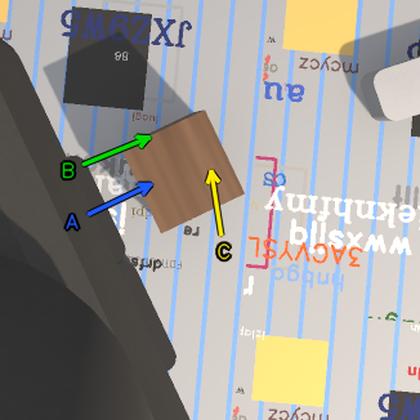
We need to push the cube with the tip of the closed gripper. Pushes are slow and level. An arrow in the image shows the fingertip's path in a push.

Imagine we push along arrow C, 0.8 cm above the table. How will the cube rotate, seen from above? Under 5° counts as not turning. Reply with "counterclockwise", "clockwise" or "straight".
counterclockwise
